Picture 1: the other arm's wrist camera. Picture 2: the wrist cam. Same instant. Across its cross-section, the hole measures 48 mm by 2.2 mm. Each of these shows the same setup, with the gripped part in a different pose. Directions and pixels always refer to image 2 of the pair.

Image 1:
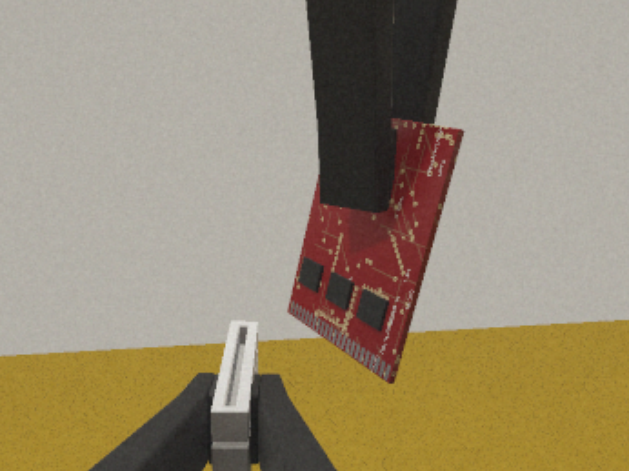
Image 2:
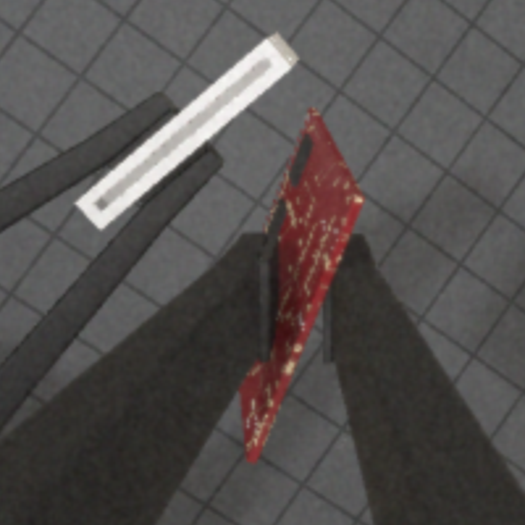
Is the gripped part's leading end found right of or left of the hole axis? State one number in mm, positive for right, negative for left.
18.6

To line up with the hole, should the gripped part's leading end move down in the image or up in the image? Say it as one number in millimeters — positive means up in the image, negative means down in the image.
15.6

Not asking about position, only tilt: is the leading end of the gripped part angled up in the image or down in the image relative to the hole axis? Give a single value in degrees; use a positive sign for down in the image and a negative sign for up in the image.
-6

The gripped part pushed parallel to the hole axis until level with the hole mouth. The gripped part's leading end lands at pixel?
[274, 208]

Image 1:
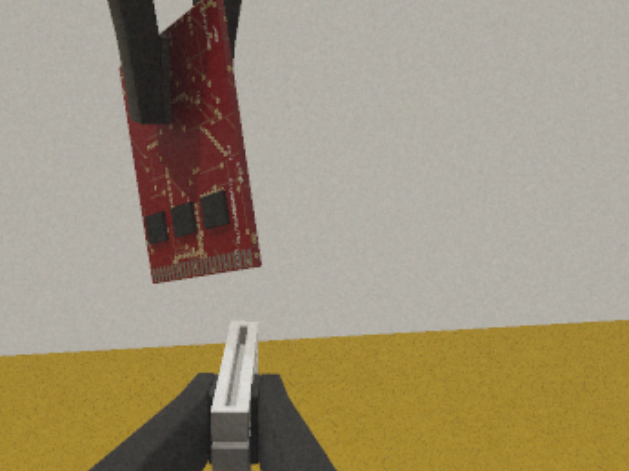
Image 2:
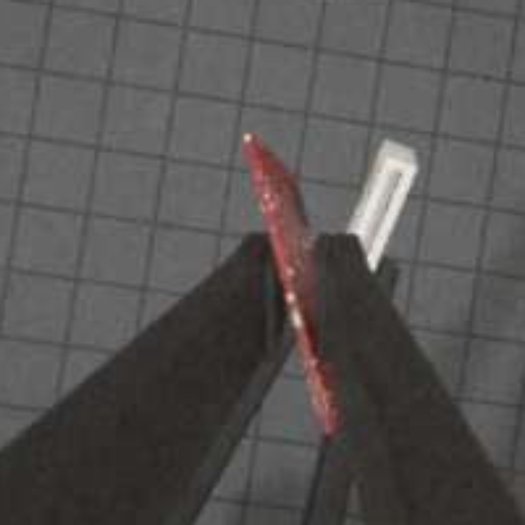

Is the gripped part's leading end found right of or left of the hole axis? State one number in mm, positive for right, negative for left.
-8.1

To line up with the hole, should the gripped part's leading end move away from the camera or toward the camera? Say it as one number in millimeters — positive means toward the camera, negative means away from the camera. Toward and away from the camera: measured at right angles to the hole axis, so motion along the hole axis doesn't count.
-2.1

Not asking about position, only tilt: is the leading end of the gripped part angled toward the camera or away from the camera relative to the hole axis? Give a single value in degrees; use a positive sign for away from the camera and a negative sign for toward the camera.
18

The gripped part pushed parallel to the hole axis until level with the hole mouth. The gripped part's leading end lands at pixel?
[325, 253]

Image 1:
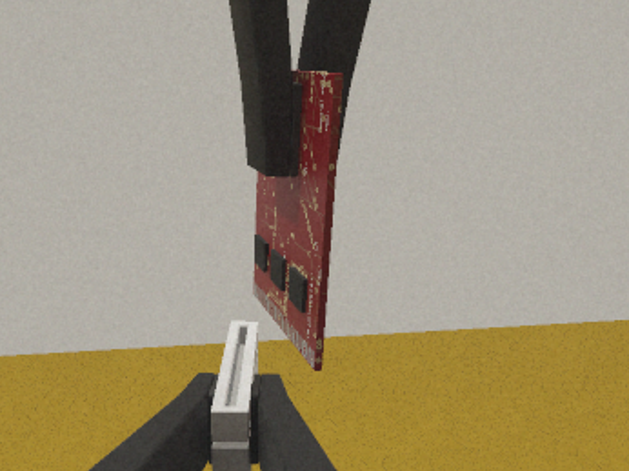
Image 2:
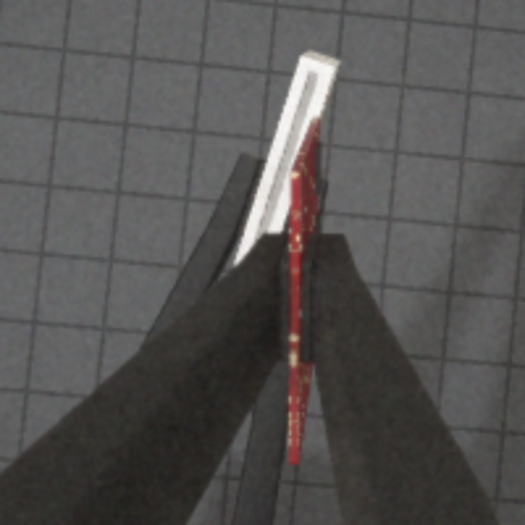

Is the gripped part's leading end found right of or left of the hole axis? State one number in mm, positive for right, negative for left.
8.3

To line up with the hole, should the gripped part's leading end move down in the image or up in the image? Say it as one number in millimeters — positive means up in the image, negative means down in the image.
9.2

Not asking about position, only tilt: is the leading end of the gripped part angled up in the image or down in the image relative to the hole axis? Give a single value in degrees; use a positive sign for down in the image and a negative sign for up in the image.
-1

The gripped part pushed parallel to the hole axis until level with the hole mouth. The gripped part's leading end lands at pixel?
[318, 216]

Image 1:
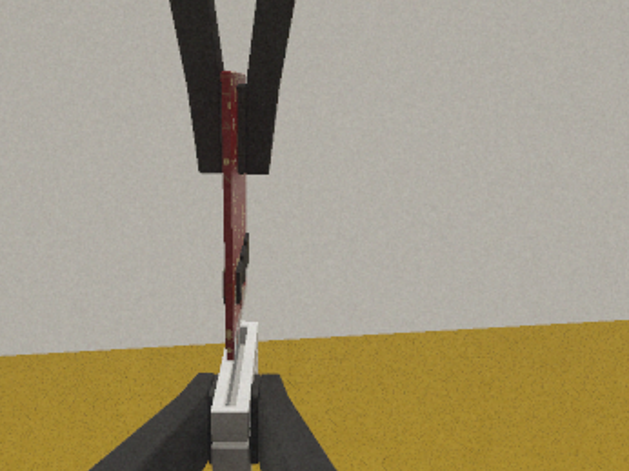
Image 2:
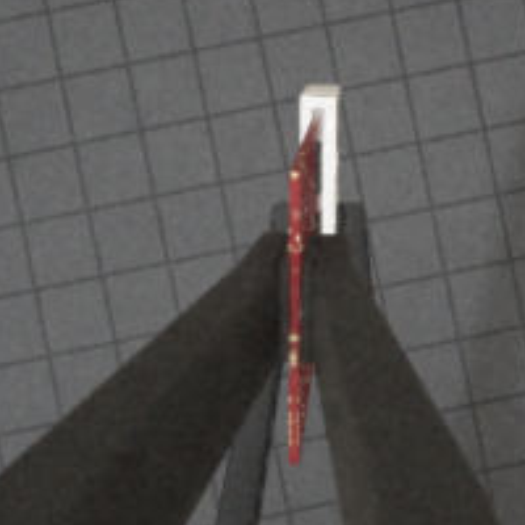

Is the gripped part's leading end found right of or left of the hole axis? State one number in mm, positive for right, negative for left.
0.0

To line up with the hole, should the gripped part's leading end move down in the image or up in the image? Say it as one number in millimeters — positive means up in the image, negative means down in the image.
0.0

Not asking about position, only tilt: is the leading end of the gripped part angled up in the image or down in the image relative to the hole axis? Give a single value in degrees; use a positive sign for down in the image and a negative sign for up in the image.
0

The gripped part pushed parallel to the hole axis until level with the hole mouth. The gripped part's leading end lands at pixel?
[317, 216]
